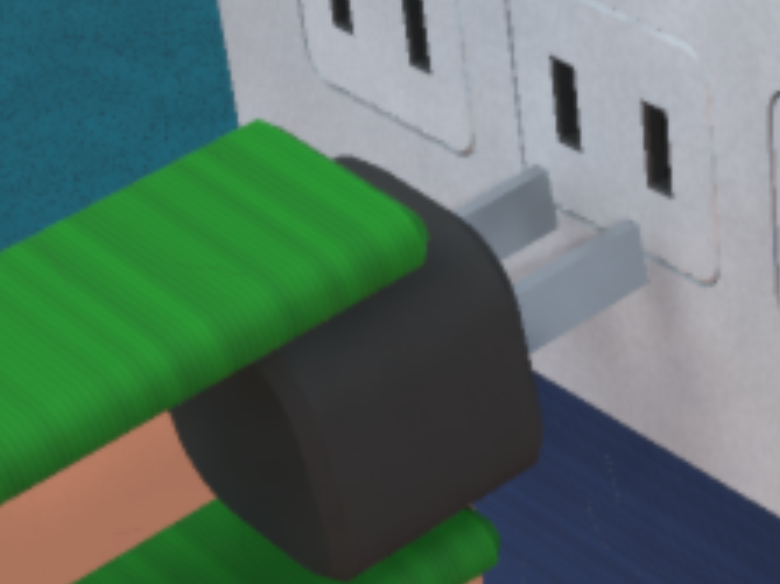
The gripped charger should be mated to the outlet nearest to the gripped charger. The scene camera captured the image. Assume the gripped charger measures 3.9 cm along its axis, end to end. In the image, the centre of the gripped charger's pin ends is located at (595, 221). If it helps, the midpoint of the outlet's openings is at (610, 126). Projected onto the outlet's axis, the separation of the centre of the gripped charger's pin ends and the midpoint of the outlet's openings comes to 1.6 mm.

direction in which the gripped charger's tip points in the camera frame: [0.71, -0.53, 0.47]
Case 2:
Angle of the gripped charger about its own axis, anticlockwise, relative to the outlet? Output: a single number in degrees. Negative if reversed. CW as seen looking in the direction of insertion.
-3.4
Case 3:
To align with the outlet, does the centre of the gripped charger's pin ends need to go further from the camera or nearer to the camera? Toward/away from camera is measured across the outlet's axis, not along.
nearer
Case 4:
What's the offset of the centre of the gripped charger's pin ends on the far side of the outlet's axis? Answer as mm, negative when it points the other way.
+6
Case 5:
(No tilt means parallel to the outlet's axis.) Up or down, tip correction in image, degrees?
Down 6.9°
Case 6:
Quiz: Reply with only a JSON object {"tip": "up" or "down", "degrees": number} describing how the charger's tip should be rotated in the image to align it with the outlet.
{"tip": "down", "degrees": 6.9}
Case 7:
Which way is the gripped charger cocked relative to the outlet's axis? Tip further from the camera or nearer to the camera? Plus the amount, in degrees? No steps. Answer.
nearer, 4.1°
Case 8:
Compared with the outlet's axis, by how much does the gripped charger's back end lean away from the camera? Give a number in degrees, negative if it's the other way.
+4.1
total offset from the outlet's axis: 9 mm
